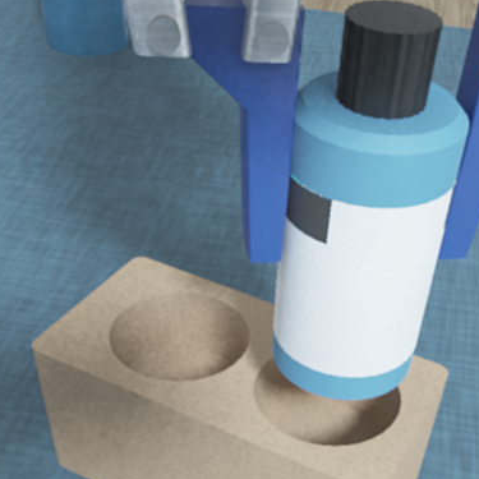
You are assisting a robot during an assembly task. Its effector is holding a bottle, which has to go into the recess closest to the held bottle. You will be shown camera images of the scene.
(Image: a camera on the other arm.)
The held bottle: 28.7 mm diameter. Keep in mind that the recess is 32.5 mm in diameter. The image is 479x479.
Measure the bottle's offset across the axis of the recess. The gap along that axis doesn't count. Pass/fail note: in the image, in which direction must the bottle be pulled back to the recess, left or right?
Left
